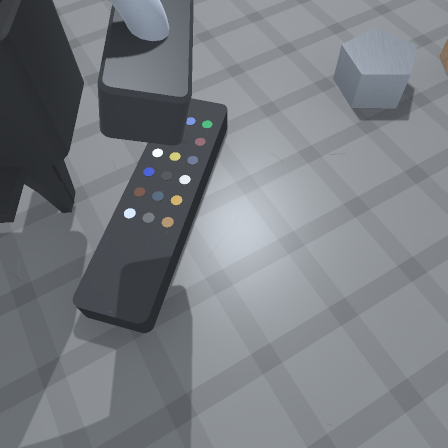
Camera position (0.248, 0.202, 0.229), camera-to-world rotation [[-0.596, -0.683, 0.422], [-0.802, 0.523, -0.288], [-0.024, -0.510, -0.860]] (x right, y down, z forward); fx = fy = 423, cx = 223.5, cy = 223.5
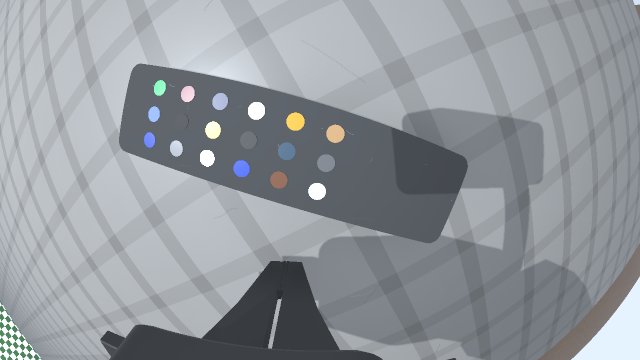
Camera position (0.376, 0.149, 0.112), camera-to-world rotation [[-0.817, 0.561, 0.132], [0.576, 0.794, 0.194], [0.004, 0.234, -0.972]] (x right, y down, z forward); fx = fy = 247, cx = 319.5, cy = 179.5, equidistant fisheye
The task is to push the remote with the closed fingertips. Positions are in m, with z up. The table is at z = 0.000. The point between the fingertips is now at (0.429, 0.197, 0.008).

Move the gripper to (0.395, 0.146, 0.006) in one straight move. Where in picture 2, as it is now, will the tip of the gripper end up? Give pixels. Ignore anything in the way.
(278, 142)

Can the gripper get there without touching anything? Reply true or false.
false
